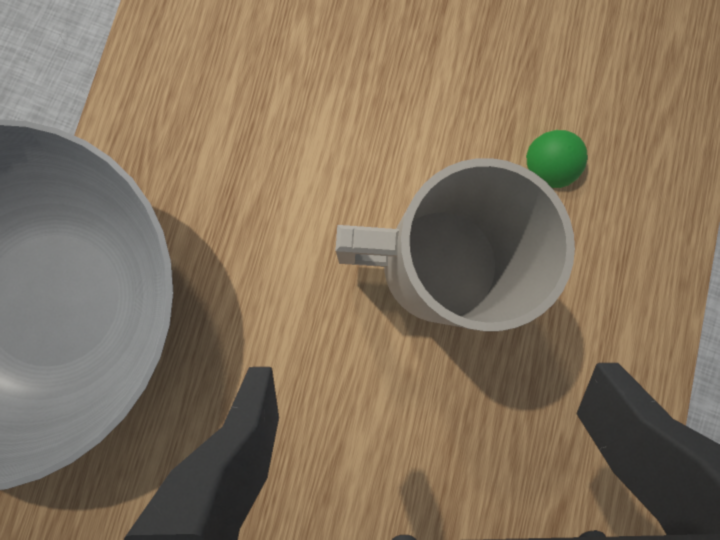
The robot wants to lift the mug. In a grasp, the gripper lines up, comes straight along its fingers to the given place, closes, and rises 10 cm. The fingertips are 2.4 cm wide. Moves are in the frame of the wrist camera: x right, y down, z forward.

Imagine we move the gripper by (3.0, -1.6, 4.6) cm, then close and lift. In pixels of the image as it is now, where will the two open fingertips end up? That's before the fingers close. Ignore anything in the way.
(366, 324) and (592, 321)

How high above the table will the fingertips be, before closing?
7.2 cm

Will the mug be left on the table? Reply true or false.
true

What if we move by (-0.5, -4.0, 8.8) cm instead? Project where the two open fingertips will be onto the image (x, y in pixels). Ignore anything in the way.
(301, 270) and (484, 269)

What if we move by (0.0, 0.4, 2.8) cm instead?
(291, 381) and (545, 378)
